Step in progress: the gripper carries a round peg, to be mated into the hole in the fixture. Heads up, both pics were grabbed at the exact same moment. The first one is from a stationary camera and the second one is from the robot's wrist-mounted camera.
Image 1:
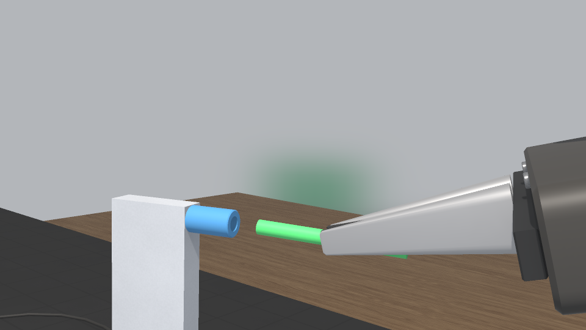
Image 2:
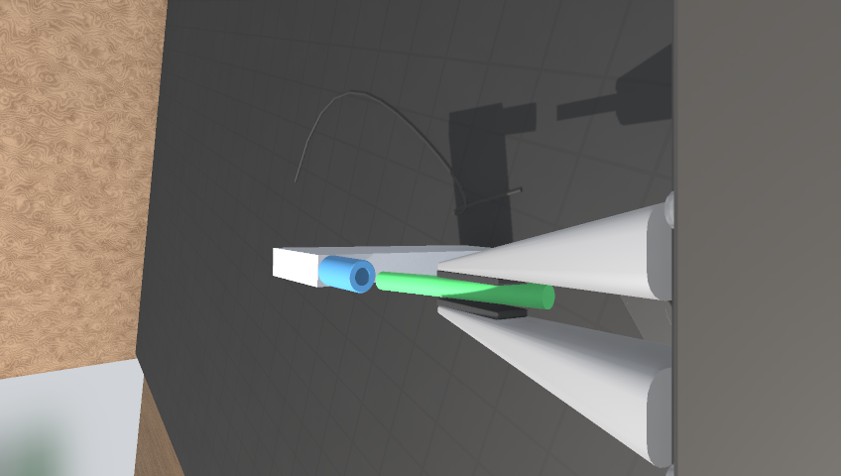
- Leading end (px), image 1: (258, 226)
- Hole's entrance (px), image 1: (234, 223)
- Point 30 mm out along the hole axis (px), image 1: (304, 232)
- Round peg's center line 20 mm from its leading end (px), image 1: (307, 234)
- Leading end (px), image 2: (382, 280)
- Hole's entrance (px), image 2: (362, 276)
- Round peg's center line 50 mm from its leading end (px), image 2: (518, 293)
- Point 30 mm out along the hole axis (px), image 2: (423, 288)
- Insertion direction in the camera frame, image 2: [-0.68, -0.06, 0.73]
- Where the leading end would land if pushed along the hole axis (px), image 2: (362, 276)
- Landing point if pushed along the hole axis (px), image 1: (234, 223)
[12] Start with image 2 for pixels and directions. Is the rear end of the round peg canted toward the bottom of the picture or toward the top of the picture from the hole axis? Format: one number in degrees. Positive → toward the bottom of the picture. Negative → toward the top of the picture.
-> -4
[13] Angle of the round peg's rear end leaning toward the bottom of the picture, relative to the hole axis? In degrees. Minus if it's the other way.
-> -4
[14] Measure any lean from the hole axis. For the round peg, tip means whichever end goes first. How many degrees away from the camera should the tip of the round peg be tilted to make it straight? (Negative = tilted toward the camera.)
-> 2°
